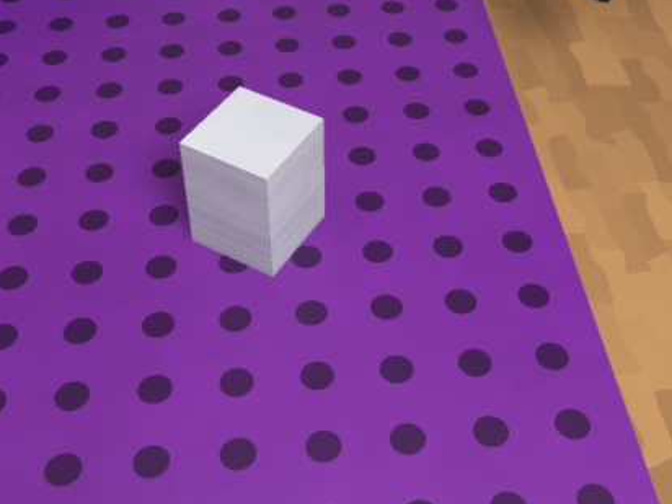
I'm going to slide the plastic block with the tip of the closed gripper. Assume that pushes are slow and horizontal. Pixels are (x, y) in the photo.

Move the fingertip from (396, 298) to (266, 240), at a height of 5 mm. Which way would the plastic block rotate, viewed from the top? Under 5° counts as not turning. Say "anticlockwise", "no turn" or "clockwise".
clockwise
